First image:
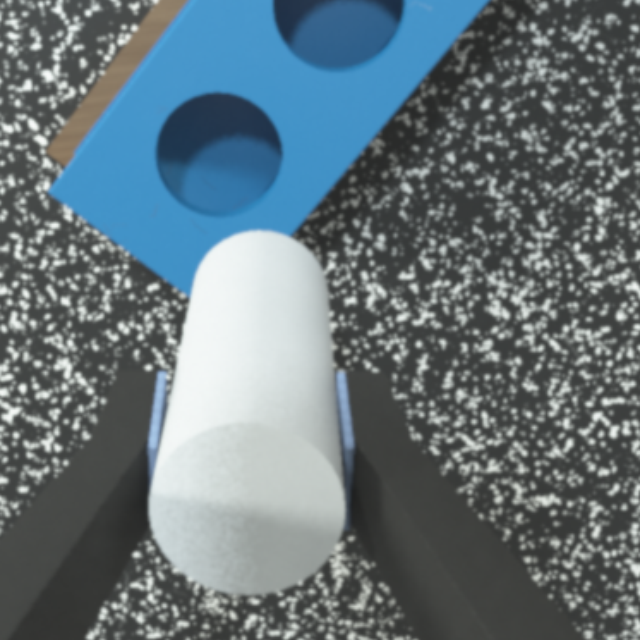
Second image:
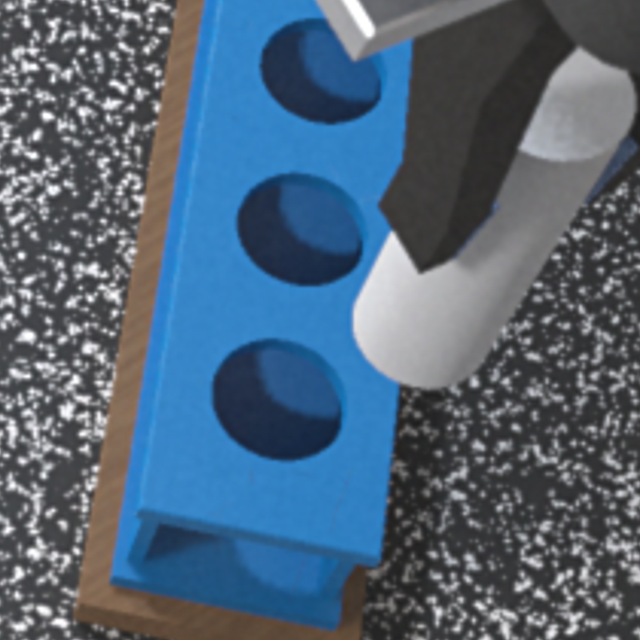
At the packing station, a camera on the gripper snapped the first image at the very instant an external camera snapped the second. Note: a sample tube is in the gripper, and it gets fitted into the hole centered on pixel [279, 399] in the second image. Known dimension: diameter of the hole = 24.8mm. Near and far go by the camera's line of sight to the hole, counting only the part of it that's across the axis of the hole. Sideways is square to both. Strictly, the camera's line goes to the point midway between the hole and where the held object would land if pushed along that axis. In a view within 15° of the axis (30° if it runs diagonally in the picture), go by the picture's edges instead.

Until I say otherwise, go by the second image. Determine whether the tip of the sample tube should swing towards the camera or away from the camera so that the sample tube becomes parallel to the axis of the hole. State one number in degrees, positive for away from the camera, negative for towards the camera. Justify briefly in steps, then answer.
Tip at (419, 330)
50 mm back along its center line: (507, 173)
If it were straight, that would be at (507, 173)
The difference has a component of 0.0 px towards the camera
At about 5.67 px/mm, that's 0.0 / 5.67 = 0.0 mm
Its tail end leans asin(0.0 / 50) = 0° that way
=> 0
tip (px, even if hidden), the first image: (260, 293)
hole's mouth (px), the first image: (219, 156)
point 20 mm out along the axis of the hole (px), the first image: (213, 183)
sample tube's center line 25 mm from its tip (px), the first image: (256, 351)
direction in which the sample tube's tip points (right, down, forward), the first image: [0.01, -0.36, 0.93]
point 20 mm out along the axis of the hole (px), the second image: (303, 349)
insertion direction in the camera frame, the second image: [0.00, 0.46, 0.89]
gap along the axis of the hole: 42.1 mm
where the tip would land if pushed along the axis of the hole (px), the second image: (359, 437)
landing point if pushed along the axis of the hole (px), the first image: (265, 219)
